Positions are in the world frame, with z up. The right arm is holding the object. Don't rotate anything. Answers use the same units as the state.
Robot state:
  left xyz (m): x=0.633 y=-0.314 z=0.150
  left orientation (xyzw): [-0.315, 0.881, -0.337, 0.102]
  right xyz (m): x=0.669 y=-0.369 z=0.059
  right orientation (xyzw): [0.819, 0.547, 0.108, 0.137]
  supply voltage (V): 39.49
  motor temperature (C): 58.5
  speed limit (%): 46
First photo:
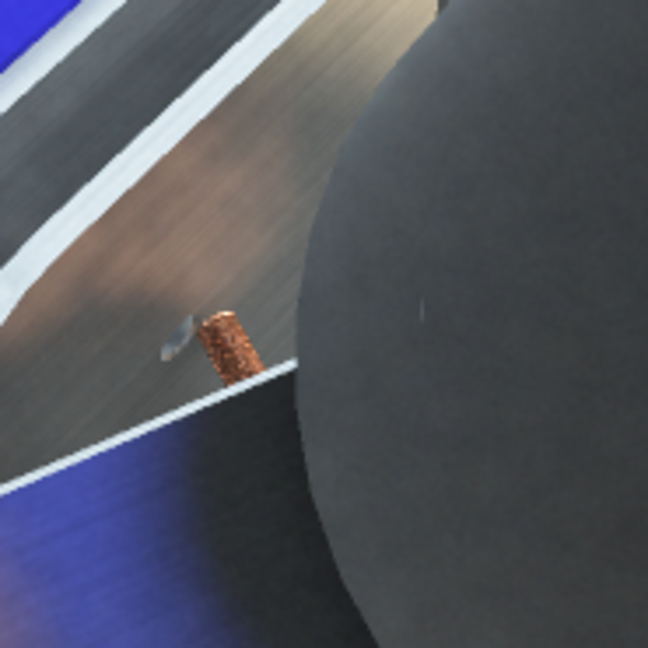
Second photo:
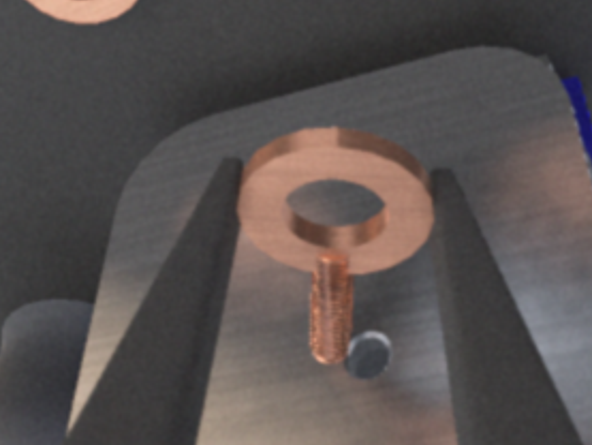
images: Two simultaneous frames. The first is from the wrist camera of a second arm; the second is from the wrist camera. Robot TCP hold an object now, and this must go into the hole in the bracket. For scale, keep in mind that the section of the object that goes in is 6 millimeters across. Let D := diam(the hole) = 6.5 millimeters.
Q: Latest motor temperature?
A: 58.5 C
